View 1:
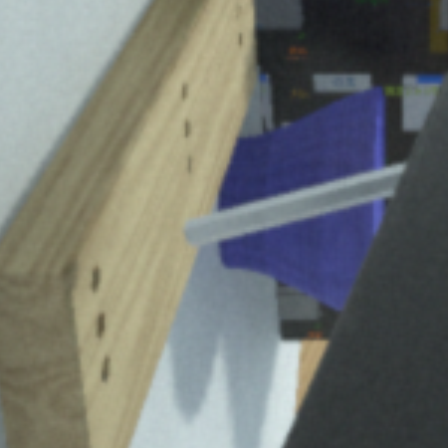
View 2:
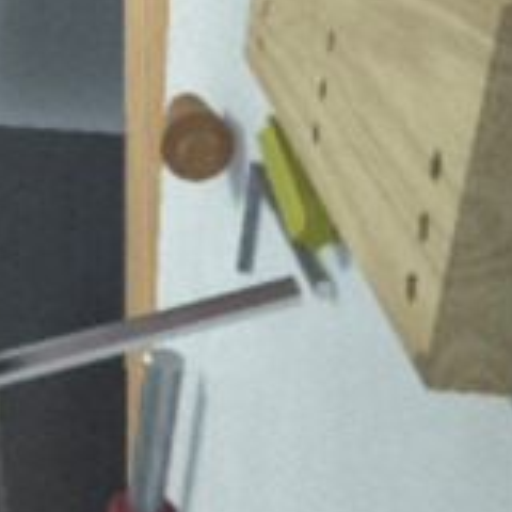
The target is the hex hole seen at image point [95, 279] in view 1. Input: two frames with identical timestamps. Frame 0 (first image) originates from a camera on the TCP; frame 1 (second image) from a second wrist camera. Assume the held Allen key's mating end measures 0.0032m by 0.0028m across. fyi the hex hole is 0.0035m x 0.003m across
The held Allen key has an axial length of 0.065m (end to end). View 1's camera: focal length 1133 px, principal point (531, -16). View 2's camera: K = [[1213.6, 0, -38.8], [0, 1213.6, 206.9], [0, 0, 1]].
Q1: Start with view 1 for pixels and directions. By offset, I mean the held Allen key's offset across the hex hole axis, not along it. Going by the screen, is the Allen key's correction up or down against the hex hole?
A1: The correction is down on the screen.

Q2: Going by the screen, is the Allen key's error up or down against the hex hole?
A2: The error is up on the screen.

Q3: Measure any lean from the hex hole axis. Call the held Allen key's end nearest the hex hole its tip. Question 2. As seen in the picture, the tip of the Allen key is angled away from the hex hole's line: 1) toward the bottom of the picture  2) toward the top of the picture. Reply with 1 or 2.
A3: 1

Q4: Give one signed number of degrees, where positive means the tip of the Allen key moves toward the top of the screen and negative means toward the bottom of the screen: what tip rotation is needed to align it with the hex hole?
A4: 13

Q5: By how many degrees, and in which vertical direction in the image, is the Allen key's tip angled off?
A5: 13° down

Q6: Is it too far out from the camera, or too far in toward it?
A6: Too far out from the camera, 1.8 mm.

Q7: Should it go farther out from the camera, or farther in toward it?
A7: Farther in toward the camera, 1.8 mm.

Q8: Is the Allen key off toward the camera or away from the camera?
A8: away from the camera

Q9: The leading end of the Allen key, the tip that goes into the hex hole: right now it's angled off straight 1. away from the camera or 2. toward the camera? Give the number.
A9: 1

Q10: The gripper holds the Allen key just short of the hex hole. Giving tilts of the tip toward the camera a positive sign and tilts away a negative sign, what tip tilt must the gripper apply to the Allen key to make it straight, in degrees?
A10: +15°

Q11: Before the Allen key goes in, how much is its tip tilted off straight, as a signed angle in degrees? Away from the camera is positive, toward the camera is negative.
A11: +15°
